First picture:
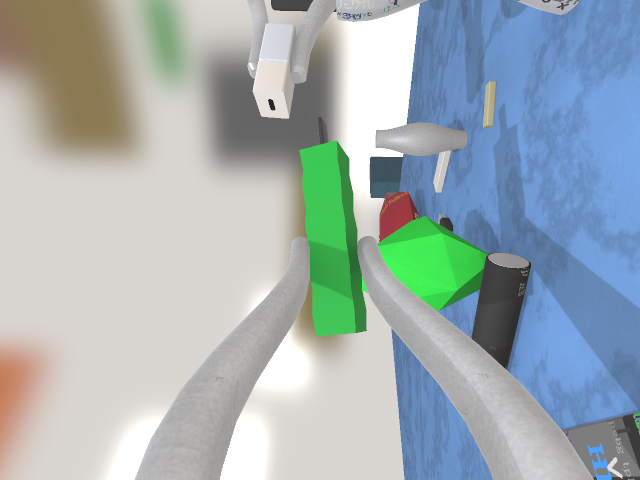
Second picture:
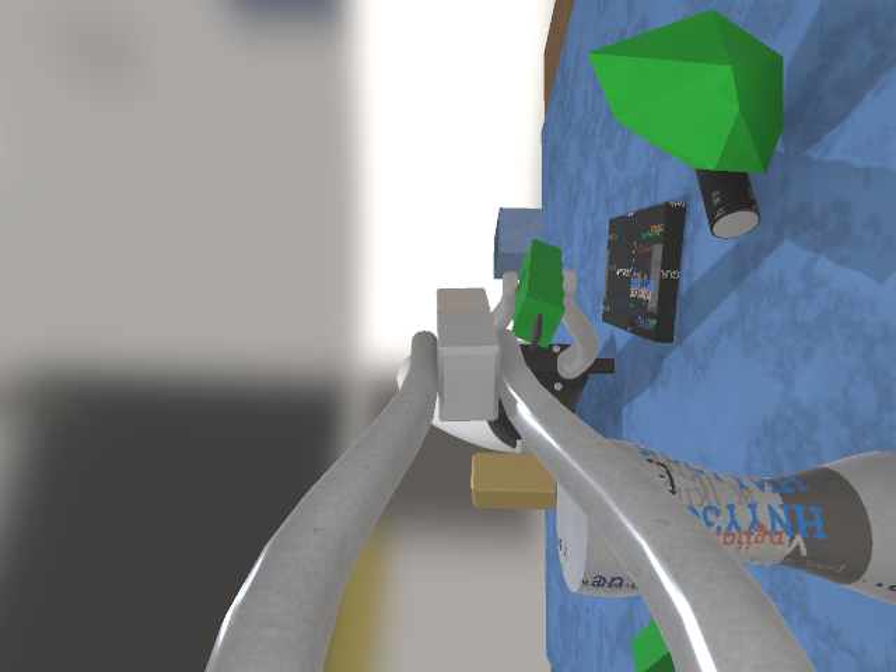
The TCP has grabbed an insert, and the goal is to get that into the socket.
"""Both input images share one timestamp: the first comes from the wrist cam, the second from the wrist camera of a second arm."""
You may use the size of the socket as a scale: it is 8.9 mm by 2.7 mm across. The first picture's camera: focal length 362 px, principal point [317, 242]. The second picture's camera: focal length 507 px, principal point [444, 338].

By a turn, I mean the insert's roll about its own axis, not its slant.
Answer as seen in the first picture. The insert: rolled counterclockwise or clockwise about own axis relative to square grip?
Counterclockwise
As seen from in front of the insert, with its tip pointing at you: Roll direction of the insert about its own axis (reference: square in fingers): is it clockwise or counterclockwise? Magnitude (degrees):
21 degrees clockwise
